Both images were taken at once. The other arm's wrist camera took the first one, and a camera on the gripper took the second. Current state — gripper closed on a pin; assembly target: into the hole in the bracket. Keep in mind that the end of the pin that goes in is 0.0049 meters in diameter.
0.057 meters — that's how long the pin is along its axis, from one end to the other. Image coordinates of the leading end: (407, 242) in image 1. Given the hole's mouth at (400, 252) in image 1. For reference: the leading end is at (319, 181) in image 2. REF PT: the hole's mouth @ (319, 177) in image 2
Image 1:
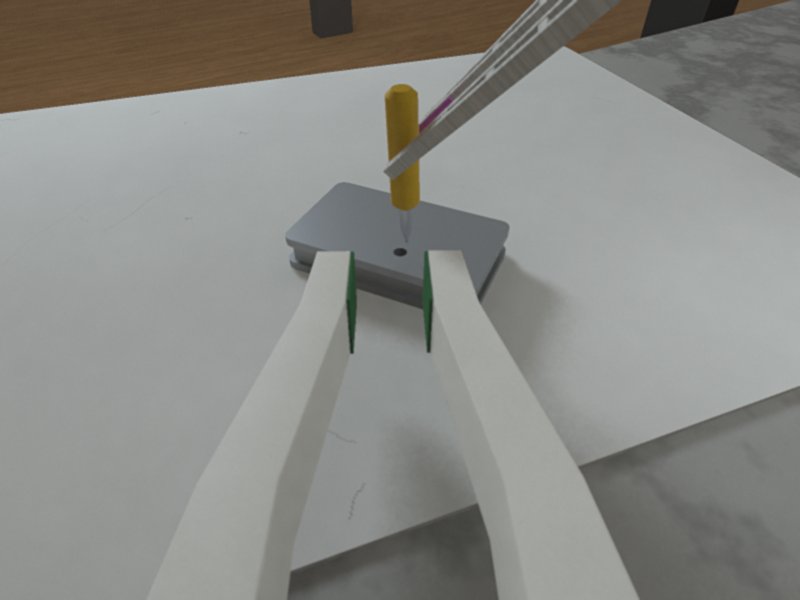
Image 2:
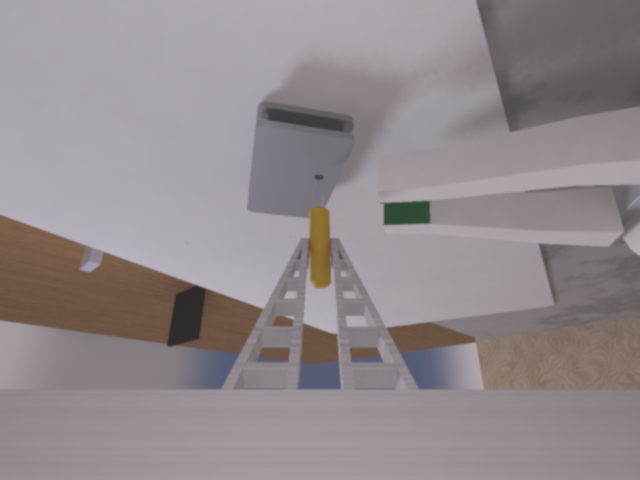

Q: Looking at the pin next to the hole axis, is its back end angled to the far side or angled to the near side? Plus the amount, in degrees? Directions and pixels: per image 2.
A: Far side, 2 deg
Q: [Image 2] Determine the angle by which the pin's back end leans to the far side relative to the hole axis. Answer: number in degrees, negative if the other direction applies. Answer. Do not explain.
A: 2
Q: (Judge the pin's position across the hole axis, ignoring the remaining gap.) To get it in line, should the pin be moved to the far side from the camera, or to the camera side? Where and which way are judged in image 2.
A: To the far side from the camera, 2.6 mm.
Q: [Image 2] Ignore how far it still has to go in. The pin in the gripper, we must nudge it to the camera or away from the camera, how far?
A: Away from the camera, 2.6 mm.
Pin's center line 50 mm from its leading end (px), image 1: (401, 110)
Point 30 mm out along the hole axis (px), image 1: (400, 181)
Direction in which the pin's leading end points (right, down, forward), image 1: [0.04, 0.73, 0.68]
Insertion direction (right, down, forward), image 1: [0.00, 0.73, 0.68]
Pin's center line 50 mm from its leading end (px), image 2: (320, 272)
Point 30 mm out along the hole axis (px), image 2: (319, 227)
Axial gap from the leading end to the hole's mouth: 4.7 mm
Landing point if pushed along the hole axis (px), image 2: (319, 174)
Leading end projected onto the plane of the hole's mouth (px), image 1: (406, 252)
